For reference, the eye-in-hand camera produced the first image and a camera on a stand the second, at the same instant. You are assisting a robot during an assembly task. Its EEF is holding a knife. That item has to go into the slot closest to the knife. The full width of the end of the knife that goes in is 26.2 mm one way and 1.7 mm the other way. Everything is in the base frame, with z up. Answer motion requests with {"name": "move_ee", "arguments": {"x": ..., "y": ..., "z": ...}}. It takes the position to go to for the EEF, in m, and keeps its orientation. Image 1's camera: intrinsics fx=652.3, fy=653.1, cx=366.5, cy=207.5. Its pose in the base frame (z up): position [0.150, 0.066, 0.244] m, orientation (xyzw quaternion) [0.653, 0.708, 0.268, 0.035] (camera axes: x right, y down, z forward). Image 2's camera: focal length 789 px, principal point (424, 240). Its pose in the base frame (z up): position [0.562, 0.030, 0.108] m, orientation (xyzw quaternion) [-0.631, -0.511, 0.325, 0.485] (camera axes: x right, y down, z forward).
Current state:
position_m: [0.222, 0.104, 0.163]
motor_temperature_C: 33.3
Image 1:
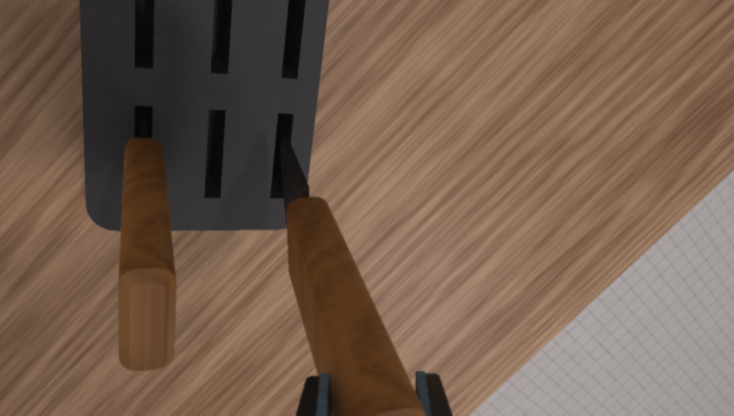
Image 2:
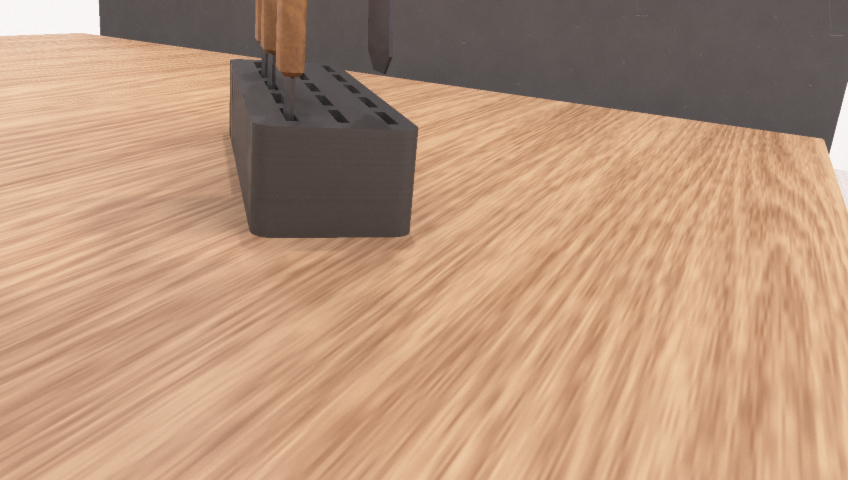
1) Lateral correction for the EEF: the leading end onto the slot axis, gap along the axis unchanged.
{"name": "move_ee", "arguments": {"x": 0.225, "y": 0.108, "z": 0.163}}

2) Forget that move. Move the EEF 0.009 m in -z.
{"name": "move_ee", "arguments": {"x": 0.222, "y": 0.104, "z": 0.154}}
